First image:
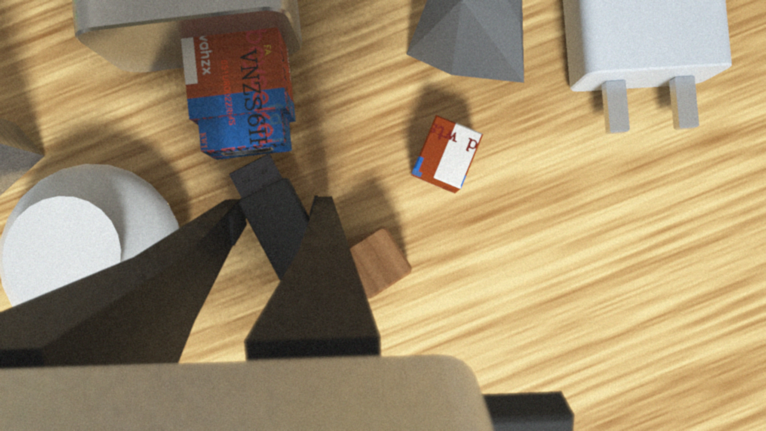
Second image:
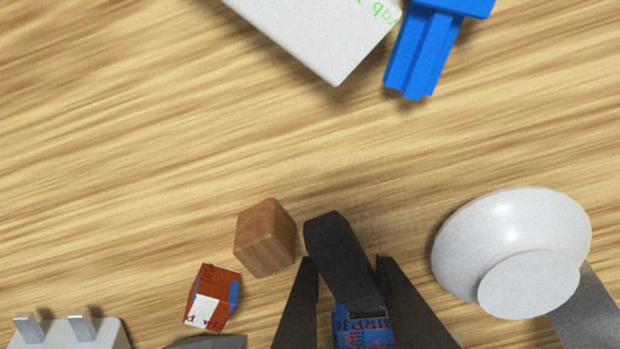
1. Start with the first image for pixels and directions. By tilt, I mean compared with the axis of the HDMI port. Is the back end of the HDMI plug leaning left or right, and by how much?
Right, 22°

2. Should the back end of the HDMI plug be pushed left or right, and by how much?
Left, 22°

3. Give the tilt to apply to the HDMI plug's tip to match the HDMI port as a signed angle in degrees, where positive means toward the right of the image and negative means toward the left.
+22°

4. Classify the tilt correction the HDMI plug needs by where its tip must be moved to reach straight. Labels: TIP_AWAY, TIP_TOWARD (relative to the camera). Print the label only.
TIP_AWAY

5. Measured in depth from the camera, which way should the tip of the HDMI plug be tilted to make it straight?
Away from the camera
